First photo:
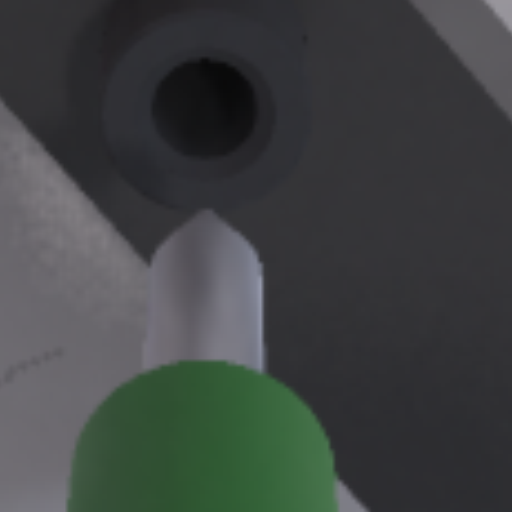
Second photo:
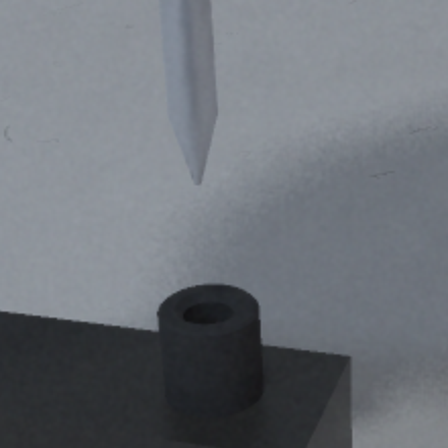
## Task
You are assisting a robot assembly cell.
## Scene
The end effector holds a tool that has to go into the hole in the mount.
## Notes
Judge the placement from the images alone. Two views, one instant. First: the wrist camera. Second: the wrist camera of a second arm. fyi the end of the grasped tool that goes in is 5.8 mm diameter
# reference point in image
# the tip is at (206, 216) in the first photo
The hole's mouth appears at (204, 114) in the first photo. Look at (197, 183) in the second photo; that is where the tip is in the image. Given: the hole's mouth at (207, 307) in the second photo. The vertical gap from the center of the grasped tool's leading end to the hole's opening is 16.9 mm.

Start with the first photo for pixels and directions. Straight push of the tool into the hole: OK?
Yes. It's lined up and straight, so guide it straight in.
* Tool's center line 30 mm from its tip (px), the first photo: (203, 451)
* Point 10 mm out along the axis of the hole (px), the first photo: (205, 172)
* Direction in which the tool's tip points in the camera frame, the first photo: [0.01, -0.28, 0.96]
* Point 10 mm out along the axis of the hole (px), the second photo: (202, 235)
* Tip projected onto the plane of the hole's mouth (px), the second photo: (207, 307)
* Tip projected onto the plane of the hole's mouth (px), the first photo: (205, 115)
